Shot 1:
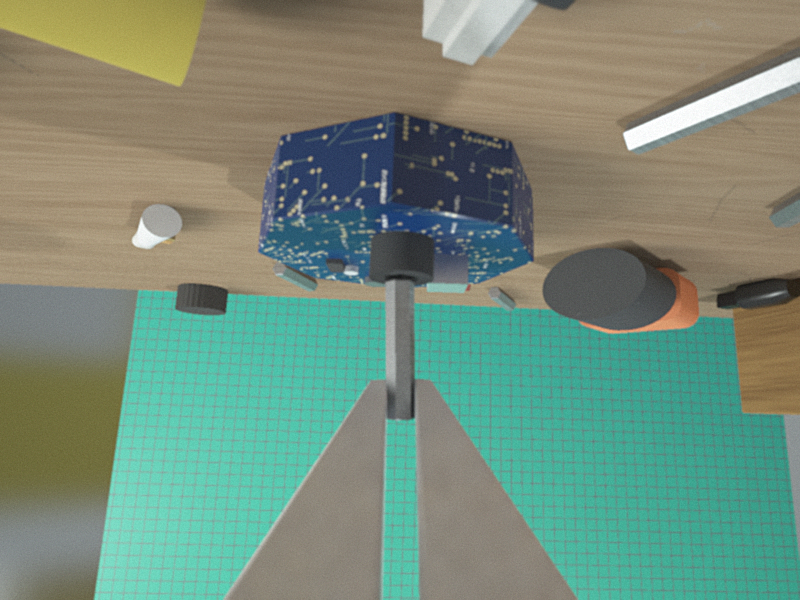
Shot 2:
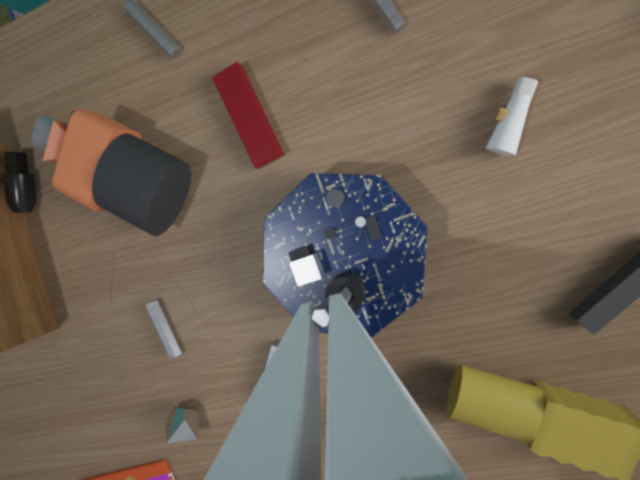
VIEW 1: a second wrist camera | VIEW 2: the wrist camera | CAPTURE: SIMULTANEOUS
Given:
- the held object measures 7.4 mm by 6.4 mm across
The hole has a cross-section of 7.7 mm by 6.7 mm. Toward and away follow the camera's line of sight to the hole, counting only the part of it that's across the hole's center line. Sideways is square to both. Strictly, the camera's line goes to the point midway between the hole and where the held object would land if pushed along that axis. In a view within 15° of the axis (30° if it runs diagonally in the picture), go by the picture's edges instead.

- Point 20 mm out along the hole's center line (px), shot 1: (398, 357)
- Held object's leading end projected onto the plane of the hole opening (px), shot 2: (343, 294)
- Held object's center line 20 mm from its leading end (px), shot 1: (400, 359)
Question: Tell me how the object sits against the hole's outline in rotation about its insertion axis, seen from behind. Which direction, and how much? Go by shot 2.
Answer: Counterclockwise, 20 degrees
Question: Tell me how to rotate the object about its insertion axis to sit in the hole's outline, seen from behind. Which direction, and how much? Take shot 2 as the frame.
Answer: Clockwise, 20 degrees
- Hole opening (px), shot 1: (401, 278)
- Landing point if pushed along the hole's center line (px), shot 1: (400, 279)
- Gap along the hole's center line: 0.4 mm
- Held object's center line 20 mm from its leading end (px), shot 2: (331, 306)
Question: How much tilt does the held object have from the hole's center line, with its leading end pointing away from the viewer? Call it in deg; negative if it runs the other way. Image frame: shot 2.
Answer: +1
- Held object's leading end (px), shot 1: (399, 280)
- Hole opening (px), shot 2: (343, 296)
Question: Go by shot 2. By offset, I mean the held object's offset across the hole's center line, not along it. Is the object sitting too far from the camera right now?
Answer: No
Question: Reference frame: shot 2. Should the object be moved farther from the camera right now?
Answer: Yes
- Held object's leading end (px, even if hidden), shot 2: (343, 294)
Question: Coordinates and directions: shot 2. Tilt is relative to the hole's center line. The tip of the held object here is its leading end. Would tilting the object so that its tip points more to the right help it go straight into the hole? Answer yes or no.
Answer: no
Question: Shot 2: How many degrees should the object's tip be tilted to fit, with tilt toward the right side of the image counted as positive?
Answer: -4°
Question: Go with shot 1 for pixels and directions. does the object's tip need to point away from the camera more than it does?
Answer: yes
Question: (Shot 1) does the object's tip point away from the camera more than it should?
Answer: no
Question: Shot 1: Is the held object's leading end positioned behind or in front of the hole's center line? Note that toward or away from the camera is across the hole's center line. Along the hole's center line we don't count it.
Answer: Behind
